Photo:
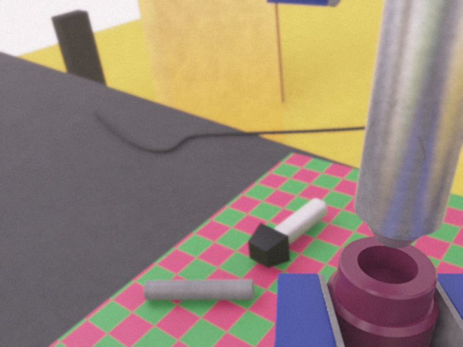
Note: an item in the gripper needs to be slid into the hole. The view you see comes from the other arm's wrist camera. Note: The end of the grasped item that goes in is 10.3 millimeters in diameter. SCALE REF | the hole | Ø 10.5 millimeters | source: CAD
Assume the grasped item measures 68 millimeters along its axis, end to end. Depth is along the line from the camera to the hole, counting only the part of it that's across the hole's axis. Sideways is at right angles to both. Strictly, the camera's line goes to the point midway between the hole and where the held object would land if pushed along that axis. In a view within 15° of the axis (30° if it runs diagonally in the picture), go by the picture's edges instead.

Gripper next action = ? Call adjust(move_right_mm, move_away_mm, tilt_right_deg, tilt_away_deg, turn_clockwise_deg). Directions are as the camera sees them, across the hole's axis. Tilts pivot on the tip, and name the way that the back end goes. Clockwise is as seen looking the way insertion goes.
adjust(0.0, 0.0, 0, 0, 0)

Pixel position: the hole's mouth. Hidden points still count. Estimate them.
x=387, y=263

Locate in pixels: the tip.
x=392, y=237

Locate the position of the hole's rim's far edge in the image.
x=390, y=246

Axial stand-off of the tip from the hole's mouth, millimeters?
6 mm

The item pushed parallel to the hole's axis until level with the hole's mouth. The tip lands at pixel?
x=387, y=263

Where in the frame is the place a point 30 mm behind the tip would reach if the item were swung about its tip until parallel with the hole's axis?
x=426, y=66
